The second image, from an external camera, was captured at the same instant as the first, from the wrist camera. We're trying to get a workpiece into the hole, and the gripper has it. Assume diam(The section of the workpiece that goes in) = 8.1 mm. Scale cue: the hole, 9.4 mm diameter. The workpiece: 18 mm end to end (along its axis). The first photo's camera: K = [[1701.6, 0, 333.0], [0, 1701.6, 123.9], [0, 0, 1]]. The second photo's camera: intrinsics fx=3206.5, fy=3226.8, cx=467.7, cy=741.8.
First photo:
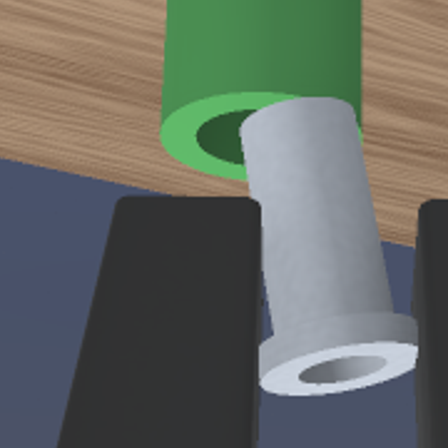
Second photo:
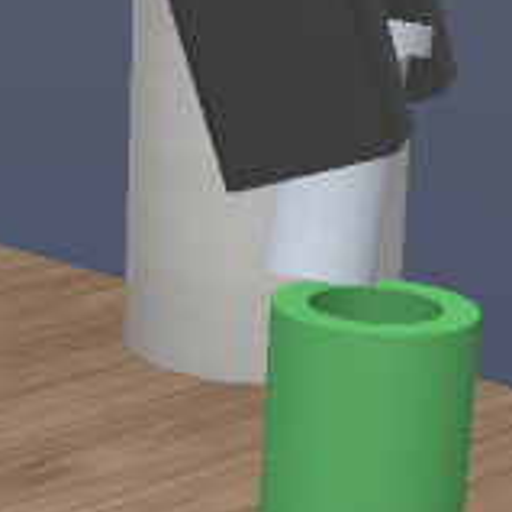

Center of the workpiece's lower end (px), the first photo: (297, 122)
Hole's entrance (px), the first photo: (261, 139)
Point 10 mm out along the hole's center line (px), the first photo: (258, 268)
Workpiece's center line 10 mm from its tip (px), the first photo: (322, 257)
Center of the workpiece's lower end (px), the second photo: (319, 276)
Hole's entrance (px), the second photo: (375, 305)
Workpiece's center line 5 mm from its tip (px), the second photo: (329, 203)
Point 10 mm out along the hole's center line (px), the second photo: (385, 161)
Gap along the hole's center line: 0.9 mm
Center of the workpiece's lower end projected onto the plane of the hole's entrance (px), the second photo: (318, 288)
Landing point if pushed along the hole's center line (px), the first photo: (297, 111)

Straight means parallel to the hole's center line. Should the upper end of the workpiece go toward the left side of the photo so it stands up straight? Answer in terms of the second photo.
Yes

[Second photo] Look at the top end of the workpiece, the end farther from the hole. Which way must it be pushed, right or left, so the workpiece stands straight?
Left

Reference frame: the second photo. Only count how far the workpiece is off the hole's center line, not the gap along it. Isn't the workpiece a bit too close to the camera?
No

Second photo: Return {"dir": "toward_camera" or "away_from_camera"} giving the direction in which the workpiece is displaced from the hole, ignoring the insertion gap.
{"dir": "away_from_camera"}

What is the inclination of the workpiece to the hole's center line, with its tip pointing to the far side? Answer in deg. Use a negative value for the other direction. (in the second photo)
-10

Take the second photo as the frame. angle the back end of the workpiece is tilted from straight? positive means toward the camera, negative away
-10°

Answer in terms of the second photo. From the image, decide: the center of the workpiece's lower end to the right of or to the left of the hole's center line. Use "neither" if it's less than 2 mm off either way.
Left

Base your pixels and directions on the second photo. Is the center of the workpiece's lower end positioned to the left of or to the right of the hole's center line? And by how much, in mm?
4.0 mm left

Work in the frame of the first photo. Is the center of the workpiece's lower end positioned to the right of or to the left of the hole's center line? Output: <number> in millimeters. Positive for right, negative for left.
2.5

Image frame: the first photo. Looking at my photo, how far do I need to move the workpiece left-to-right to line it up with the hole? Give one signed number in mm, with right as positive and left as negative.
-2.5 mm
